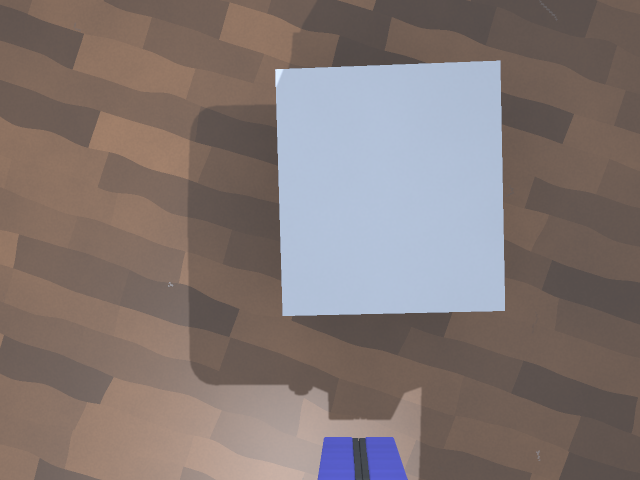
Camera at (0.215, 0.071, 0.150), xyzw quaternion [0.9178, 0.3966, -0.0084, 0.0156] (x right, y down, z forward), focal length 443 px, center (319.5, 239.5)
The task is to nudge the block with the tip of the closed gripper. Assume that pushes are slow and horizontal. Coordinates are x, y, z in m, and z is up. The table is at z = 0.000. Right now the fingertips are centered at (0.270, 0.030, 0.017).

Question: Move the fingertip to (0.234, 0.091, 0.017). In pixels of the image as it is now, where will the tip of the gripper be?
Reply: (424, 231)

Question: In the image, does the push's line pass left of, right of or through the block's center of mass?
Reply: Right of it

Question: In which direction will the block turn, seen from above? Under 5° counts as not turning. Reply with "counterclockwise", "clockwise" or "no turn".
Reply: counterclockwise
